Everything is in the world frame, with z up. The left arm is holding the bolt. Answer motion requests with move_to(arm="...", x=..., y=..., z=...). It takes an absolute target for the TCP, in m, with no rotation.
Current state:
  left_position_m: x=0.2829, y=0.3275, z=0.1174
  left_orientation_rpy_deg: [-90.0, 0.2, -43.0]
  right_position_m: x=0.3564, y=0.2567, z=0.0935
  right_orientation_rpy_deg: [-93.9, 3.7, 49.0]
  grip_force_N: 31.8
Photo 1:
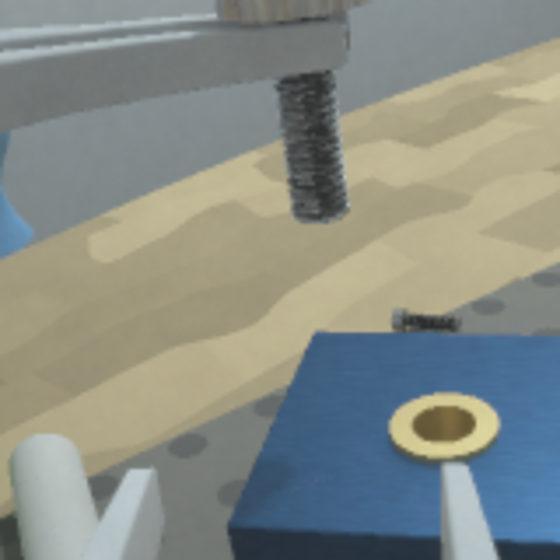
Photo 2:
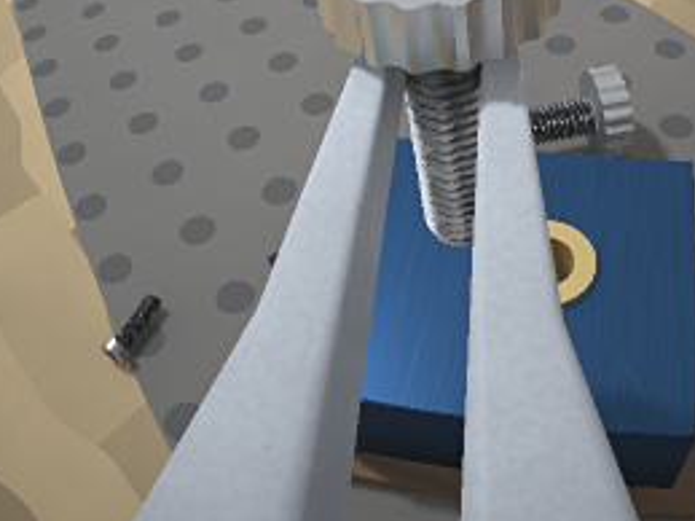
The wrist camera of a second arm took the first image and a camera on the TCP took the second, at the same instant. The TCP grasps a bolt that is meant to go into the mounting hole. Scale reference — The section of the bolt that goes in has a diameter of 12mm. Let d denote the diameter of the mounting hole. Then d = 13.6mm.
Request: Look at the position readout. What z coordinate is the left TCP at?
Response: 0.1174 m

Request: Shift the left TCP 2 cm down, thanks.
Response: move_to(arm="left", x=0.2829, y=0.3275, z=0.0974)

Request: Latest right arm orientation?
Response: [-93.9, 3.7, 49.0]
